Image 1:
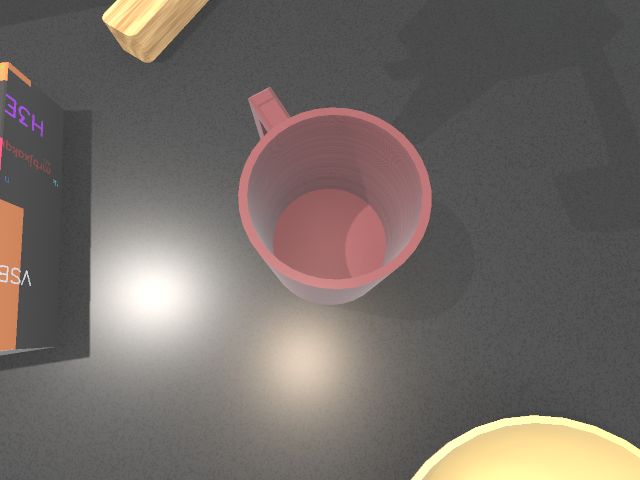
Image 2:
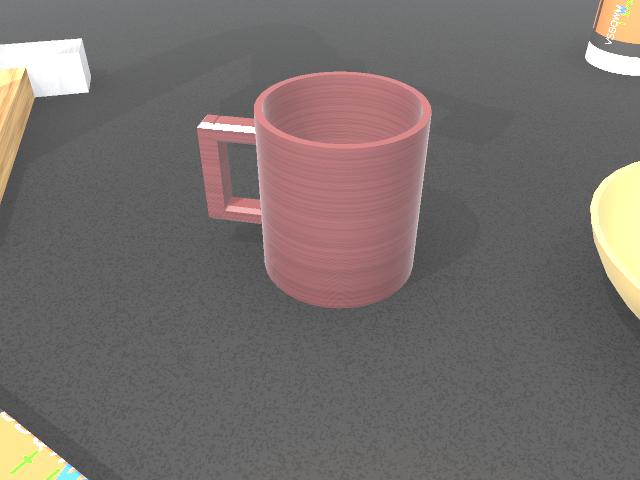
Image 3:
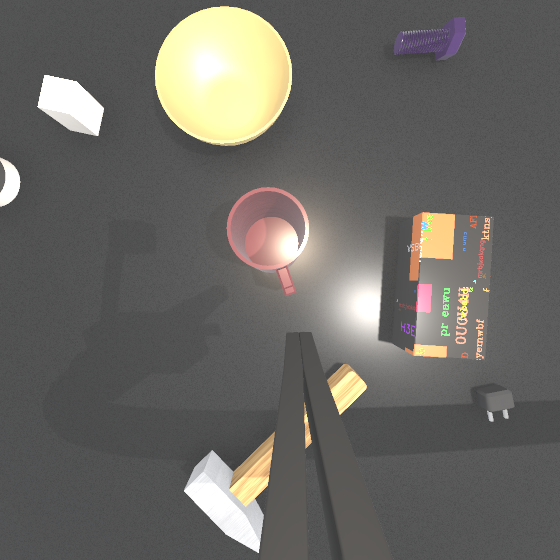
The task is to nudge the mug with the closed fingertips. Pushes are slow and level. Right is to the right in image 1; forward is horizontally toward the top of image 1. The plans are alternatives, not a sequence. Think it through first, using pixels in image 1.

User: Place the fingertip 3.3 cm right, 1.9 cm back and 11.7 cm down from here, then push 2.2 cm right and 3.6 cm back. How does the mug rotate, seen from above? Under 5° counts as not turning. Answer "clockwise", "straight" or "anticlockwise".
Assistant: Center of mass: (324, 217)
Path: (318, 124) to (360, 185)
Looking along the push, its line passes 2.5 cm left of the center of mass.
Pushing on the left turns it clockwise.
Answer: clockwise

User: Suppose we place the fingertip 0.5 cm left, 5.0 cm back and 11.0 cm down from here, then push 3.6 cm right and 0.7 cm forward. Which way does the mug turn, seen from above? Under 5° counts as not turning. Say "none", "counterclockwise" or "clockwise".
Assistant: Center of mass: (324, 217)
Path: (243, 172) to (313, 158)
Looking along the push, its line passes 2.9 cm left of the center of mass.
Pushing on the left turns it clockwise.
Answer: clockwise

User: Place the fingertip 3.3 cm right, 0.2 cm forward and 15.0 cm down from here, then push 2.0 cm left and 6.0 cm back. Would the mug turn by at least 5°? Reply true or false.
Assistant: Center of mass: (324, 217)
Path: (318, 125) to (286, 211)
Looking along the push, its line passes 2.6 cm right of the center of mass.
Pushing on the right turns it counterclockwise.
Answer: true

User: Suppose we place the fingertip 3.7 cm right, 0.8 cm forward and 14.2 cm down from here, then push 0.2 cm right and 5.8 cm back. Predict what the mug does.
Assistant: Center of mass: (324, 217)
Path: (324, 110) to (328, 195)
Looking along the push, its line passes 0.3 cm left of the center of mass.
That leaves almost no lever to turn it.
Answer: It slides along with almost no turn.
